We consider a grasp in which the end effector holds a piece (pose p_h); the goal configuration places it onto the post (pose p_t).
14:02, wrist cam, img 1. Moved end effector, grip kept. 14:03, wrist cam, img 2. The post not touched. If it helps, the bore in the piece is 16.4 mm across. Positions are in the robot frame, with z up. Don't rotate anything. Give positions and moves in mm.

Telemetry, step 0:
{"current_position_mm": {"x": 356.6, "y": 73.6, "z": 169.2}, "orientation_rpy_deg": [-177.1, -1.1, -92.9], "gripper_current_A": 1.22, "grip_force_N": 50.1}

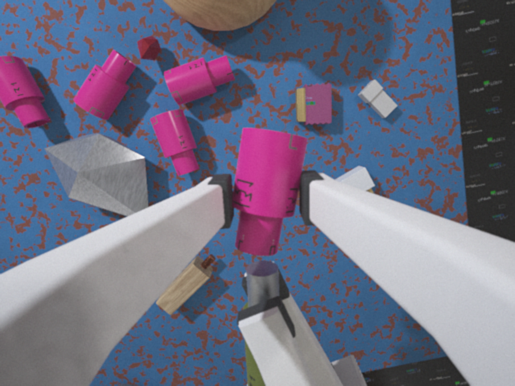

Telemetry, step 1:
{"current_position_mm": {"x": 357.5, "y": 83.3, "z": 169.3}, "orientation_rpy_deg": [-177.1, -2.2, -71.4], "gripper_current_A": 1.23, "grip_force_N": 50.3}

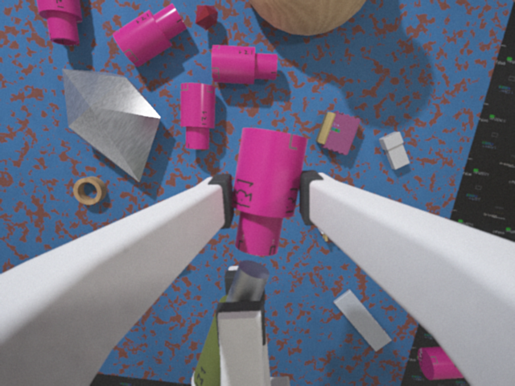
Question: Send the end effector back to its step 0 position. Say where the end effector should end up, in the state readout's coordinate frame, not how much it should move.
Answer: {"x": 356.6, "y": 73.6, "z": 169.2}
